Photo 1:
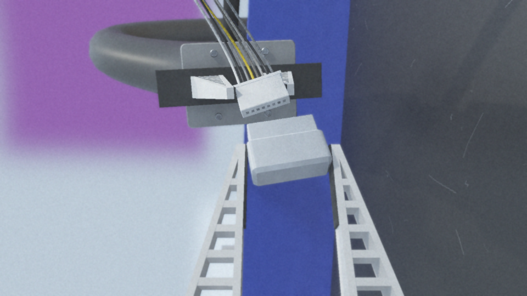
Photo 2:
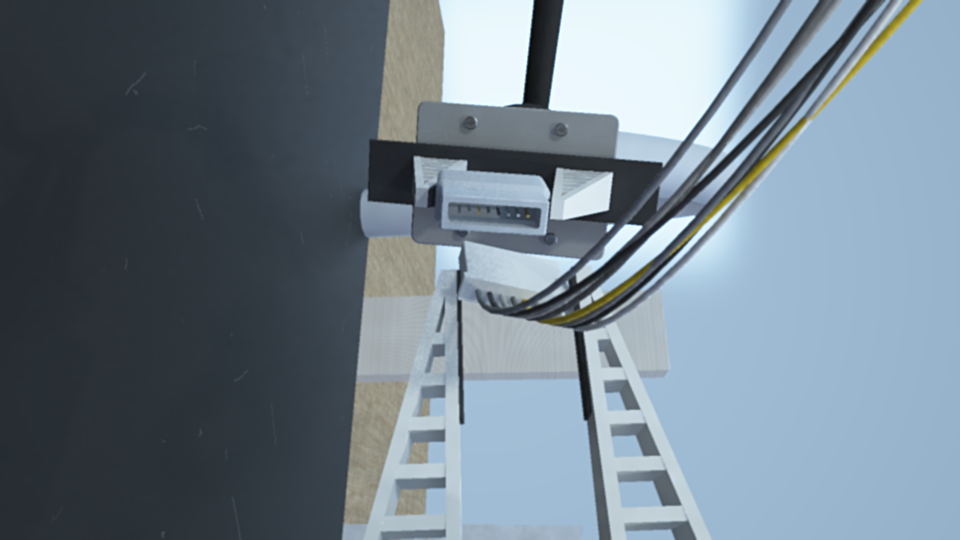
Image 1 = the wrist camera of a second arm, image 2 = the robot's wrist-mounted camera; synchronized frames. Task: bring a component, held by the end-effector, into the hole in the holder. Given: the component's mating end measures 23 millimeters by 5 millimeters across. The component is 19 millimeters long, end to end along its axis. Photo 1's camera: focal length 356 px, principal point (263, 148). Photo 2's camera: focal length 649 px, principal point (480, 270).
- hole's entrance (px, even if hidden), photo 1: (279, 125)
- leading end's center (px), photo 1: (266, 106)
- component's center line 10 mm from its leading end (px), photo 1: (261, 93)
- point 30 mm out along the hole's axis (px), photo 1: (266, 77)
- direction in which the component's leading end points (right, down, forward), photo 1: [0.22, 0.72, -0.66]
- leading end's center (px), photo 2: (508, 260)
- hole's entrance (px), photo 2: (494, 215)
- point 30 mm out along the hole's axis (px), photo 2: (503, 255)
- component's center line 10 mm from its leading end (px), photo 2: (513, 280)
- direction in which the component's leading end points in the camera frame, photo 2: [-0.08, -0.45, 0.89]
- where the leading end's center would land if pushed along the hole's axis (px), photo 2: (502, 237)
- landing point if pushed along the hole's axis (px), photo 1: (273, 135)
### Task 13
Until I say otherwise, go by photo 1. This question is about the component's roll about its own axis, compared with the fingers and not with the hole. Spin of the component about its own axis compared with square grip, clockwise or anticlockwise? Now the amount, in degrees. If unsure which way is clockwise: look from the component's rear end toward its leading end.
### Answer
16.5° clockwise
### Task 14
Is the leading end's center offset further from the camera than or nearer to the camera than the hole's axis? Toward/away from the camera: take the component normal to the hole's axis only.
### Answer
further
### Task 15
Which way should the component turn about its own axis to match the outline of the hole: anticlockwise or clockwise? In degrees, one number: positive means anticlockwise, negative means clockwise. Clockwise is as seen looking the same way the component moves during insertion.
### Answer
10.7
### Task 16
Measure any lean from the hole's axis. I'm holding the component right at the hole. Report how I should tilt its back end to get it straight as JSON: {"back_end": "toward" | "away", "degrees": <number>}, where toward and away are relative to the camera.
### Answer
{"back_end": "toward", "degrees": 5.5}
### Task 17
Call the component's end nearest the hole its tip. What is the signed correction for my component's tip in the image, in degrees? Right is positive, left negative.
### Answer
-3.5°
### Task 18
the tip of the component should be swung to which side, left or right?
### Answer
left
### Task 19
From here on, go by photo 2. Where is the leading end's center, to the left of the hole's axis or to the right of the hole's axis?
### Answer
right
